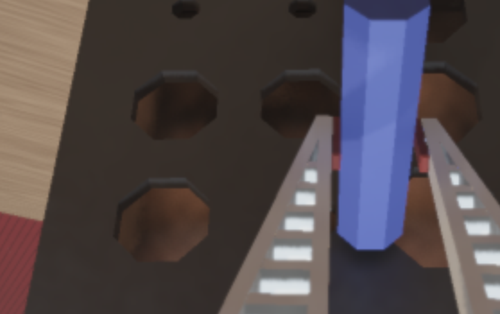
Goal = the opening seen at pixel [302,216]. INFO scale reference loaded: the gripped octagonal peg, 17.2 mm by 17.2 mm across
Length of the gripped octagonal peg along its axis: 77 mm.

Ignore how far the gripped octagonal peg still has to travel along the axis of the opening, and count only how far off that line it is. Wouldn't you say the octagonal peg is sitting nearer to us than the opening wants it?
Yes
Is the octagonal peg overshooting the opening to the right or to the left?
right
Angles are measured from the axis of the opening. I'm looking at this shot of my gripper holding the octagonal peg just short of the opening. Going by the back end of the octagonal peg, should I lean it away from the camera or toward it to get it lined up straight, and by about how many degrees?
Toward the camera, 10°
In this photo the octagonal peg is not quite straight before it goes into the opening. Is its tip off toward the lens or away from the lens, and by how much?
Toward the lens, 10°
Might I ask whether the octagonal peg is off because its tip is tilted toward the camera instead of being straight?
Yes
